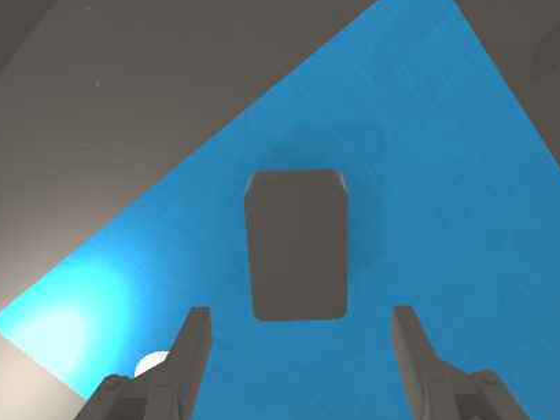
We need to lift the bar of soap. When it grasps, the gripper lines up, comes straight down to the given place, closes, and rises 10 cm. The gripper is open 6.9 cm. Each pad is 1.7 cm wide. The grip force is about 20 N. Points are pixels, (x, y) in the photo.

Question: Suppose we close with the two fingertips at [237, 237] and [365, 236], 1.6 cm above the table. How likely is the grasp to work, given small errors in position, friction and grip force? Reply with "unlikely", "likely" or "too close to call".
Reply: likely
